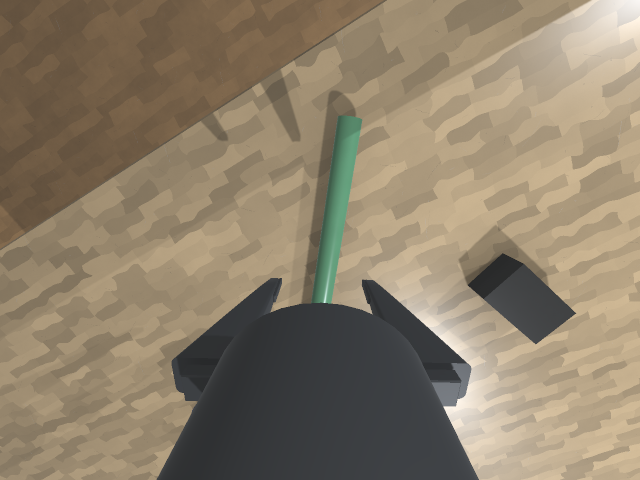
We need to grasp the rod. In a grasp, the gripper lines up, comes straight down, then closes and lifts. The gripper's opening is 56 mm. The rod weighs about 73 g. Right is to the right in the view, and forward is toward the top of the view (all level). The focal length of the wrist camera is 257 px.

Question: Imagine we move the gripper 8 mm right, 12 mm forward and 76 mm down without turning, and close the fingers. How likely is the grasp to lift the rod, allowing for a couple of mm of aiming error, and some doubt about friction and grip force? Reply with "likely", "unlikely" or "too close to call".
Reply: too close to call
